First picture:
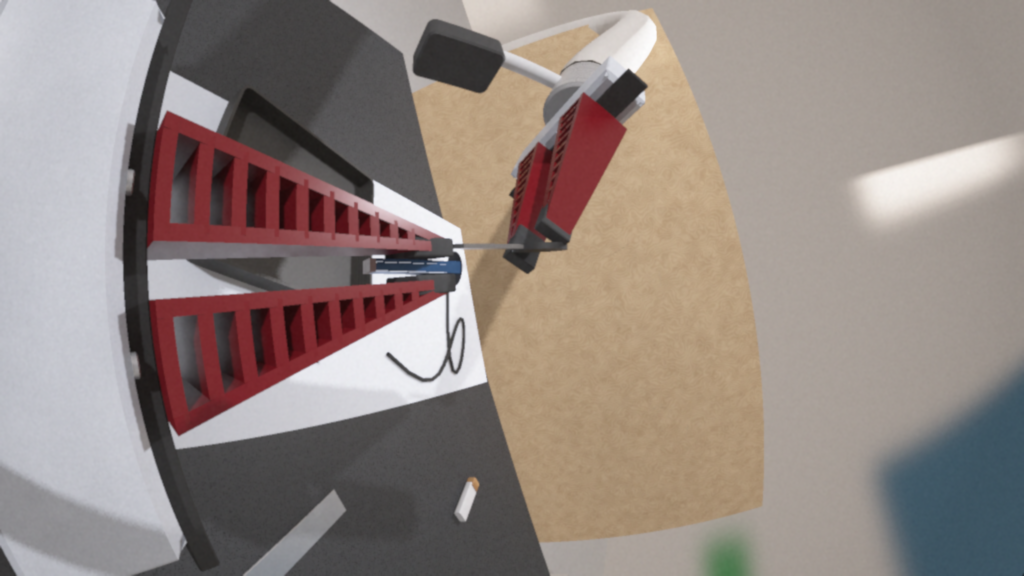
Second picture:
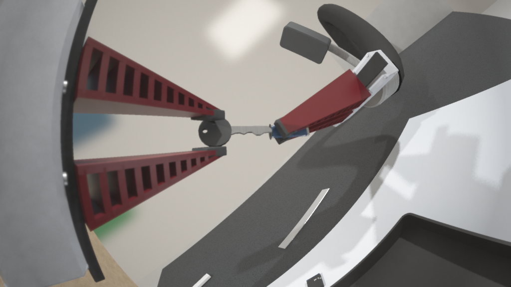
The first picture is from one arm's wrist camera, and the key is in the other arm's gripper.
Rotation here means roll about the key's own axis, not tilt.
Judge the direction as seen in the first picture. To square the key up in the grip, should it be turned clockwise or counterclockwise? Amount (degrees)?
24° counterclockwise
